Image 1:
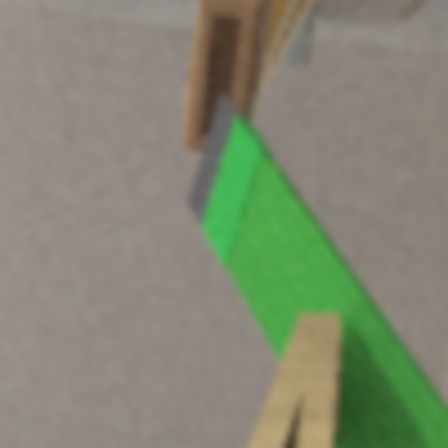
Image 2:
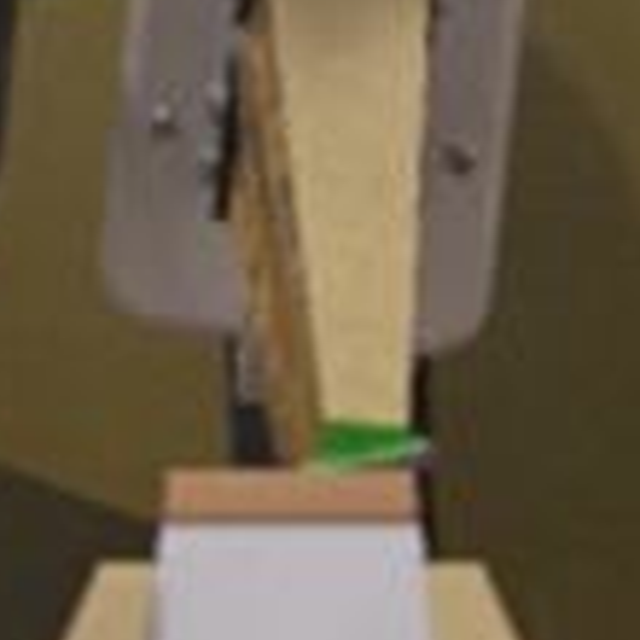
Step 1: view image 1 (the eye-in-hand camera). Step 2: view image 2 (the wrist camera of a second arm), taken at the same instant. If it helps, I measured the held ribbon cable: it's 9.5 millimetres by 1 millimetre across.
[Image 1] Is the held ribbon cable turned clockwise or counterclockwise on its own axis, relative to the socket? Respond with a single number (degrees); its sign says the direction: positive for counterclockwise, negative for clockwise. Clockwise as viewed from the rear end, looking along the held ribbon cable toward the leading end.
-12
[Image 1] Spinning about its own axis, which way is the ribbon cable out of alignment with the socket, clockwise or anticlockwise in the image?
It's out clockwise.
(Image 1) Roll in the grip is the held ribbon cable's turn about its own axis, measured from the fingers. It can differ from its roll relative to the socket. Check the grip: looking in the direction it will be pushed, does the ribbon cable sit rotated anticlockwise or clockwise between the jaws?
It sits rotated clockwise between the jaws.
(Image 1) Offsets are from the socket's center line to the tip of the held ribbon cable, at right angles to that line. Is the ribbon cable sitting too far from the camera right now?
Yes
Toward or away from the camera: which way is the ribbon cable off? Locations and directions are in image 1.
Away from the camera
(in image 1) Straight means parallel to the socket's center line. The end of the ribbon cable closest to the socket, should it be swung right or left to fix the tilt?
It should be swung right.
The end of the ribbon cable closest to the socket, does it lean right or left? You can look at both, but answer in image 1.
It leans left.
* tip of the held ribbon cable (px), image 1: (209, 149)
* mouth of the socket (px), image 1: (221, 77)
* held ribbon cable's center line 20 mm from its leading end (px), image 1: (293, 281)
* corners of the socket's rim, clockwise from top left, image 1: (214, 15), (241, 18), (227, 139), (200, 136)
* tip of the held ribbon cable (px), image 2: (358, 473)
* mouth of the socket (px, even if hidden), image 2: (290, 516)
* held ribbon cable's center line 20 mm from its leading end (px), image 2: (361, 463)
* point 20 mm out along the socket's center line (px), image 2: (290, 361)
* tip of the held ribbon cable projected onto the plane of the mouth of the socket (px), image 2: (361, 518)
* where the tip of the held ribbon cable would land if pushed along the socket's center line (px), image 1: (217, 123)
